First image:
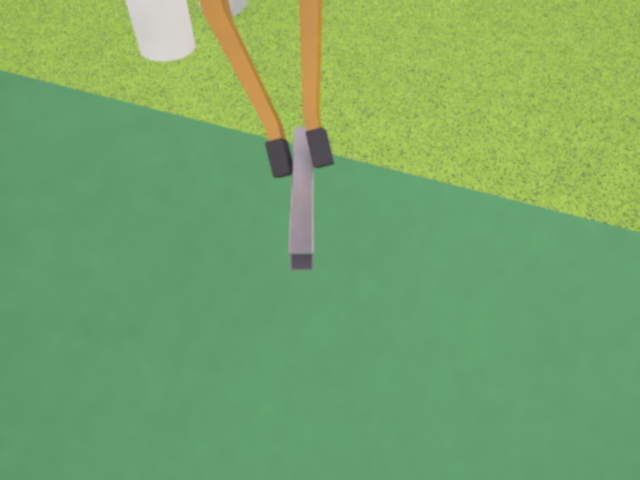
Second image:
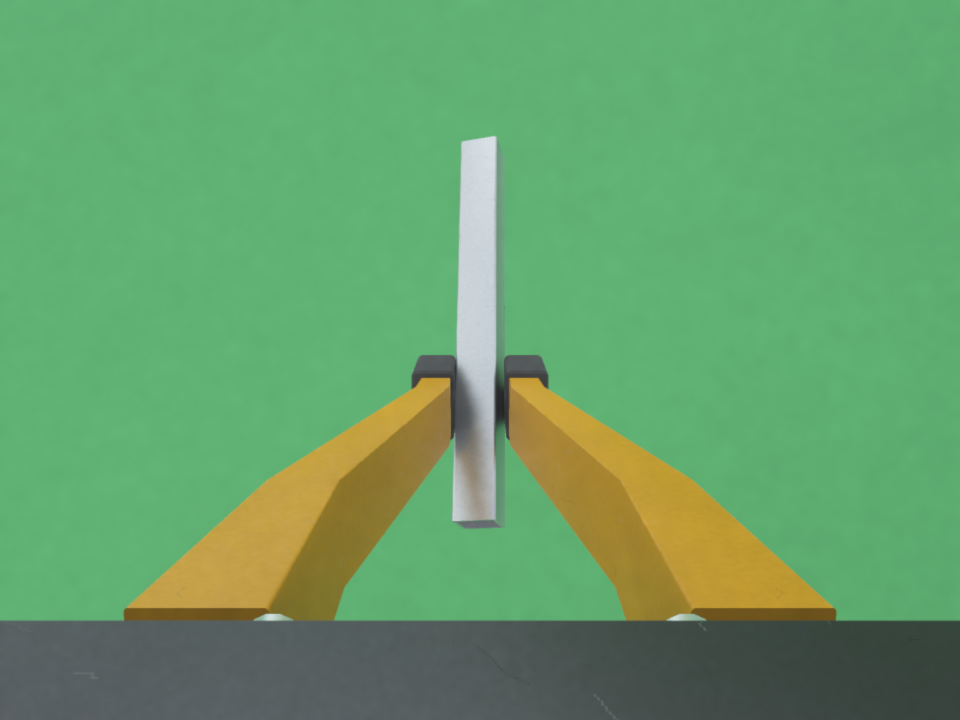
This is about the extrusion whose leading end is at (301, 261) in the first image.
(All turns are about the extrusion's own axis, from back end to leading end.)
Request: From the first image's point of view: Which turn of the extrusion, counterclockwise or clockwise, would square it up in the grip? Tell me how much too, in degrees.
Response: 15° counterclockwise
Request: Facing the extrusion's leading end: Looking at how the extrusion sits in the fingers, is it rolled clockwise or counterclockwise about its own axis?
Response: clockwise
